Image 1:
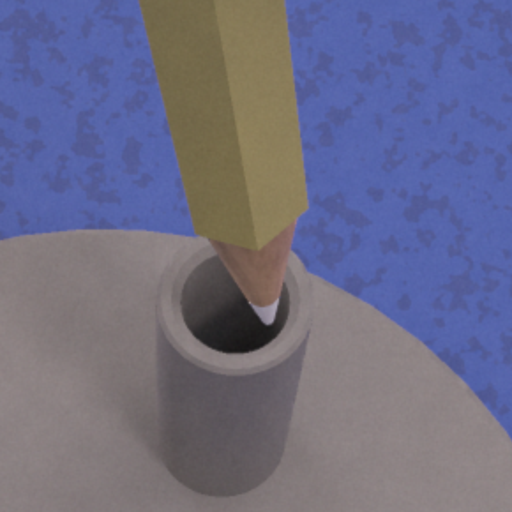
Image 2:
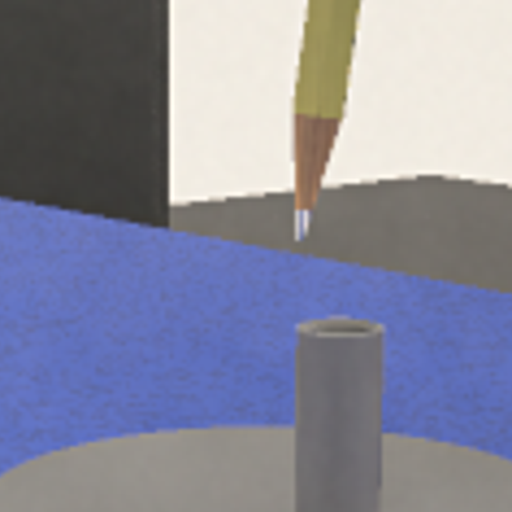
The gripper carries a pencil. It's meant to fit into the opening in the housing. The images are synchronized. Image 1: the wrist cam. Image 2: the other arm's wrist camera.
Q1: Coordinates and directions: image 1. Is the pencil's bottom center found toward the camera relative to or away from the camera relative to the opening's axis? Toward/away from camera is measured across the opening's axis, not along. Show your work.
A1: Image 1: bottom at [268, 319], opening at [235, 299]
Image 2: bottom at [299, 241], opening at [340, 325]
Let g be the gap along the axis, d the offset away from image 1's camera, and s the offset to the right in image 1
s ≈ 2.7 mm
In image 1 it looks -1.2 mm out along the axis: 0.41 g + 0.91 d - 0.02 s = -1.2
In image 2 it looks 12.3 mm out along the axis: 0.98 g - 0.15 d - 0.12 s = 12.3
Solving: g = 11.9 mm, d = -6.6 mm
=> Toward

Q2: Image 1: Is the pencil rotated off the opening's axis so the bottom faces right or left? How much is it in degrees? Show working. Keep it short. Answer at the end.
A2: Bottom at [268, 319]
30 mm back along its center line: [226, 87]
If it were straight, that would be at [300, 109]
The difference has a component of 75.7 px left
At about 17.33 px/mm, that's 75.7 / 17.33 = 4.4 mm
Its rear end leans asin(4.4 / 30) = 8° that way, so its bottom points right
=> Right, 8 degrees

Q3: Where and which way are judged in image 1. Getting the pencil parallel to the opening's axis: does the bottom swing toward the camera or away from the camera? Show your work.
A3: If it were straight, the pencil would be seen about 24° from end-on
It's seen about 27° from end-on
Its rear end leans 27 - 24 = 3° away from the camera, so its bottom points toward the camera
=> Away

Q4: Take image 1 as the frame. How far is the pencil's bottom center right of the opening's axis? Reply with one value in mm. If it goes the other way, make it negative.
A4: 2.7
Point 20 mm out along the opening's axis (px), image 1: [248, 181]
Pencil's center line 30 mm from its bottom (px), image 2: [329, 32]
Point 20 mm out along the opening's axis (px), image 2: [342, 188]
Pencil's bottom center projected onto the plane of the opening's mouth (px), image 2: [298, 321]
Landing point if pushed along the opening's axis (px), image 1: [258, 378]

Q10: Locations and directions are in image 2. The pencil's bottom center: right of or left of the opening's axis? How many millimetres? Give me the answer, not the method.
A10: Left, 6.2 mm

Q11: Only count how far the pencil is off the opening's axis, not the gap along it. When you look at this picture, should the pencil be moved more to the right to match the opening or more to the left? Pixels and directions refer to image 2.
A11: right
